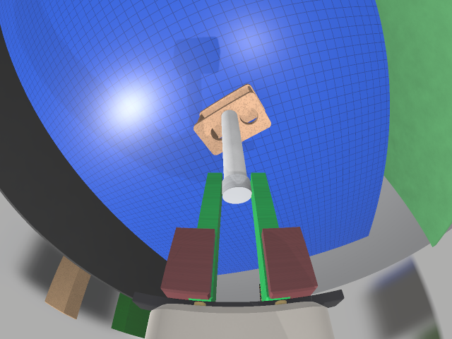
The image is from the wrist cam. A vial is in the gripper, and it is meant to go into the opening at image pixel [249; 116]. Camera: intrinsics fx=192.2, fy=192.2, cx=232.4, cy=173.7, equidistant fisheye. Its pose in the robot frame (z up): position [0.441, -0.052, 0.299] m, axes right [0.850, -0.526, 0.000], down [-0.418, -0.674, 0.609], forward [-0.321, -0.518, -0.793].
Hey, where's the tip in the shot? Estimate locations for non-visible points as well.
(229,116)
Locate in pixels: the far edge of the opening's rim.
(249,124)
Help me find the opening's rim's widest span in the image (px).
19 px
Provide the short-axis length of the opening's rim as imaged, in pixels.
17 px
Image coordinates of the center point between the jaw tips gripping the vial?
(236,180)
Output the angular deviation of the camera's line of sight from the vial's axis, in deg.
32 degrees
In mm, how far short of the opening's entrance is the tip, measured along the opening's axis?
Can't tell exactly from this far: roughly 0 to 10 mm. A closer look would help.
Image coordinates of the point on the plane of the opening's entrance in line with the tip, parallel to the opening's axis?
(229,115)
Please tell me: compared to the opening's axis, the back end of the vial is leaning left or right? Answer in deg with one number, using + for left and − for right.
-3
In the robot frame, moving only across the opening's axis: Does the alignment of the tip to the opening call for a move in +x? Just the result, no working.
yes
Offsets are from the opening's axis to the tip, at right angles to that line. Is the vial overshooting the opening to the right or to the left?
left
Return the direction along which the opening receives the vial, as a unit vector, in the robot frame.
[0.00, 0.00, -1.00]
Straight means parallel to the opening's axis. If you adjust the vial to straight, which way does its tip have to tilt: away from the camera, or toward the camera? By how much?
Away from the camera, 12 degrees
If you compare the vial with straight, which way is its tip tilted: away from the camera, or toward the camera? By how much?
Toward the camera, 12 degrees
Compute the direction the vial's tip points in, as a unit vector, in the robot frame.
[0.05, 0.21, -0.98]
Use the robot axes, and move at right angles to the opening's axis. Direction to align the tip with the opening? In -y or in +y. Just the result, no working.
-y
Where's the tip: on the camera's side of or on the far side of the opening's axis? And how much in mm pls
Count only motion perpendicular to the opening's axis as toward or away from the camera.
camera's side, 2.7 mm
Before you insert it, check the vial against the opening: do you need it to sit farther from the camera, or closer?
Farther
